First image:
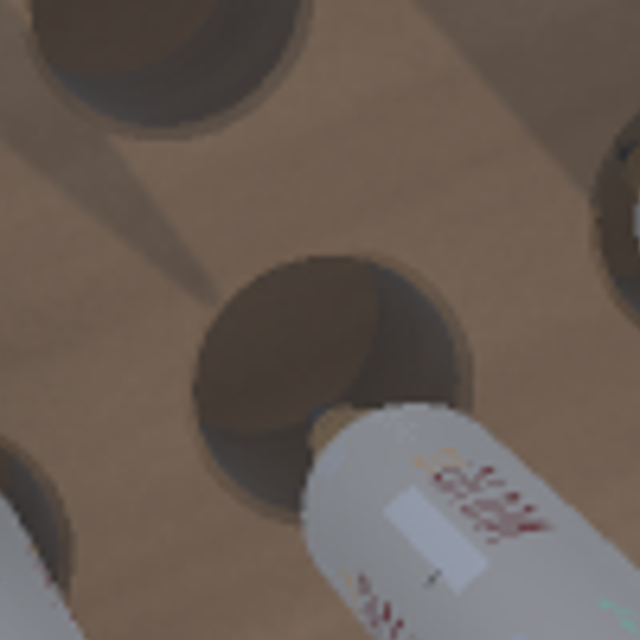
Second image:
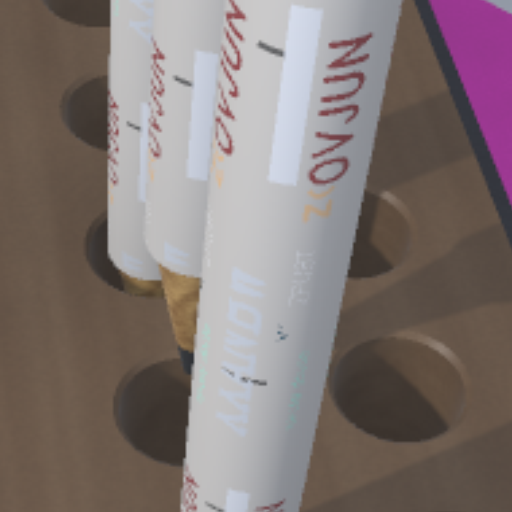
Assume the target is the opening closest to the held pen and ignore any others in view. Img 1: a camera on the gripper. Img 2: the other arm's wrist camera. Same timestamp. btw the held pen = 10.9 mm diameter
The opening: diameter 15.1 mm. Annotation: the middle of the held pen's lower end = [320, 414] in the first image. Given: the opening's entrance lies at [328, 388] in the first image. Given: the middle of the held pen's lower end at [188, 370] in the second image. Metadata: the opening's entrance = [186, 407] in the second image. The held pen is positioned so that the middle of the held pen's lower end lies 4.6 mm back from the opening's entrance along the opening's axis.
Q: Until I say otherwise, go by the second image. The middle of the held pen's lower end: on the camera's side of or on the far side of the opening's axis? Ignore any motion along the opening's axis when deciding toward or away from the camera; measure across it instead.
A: far side
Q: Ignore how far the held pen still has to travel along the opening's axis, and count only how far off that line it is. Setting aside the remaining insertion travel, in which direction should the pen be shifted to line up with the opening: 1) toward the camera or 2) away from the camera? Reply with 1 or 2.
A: 1
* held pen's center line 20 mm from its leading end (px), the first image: [406, 504]
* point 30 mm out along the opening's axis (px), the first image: [462, 524]
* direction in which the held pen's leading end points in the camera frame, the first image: [0.00, -0.19, 0.98]
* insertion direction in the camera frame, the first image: [0.00, -0.19, 0.98]
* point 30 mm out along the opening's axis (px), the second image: [203, 214]
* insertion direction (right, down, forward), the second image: [-0.04, 0.58, 0.81]
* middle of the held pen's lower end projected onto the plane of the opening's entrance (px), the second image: [186, 396]
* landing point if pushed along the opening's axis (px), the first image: [302, 395]
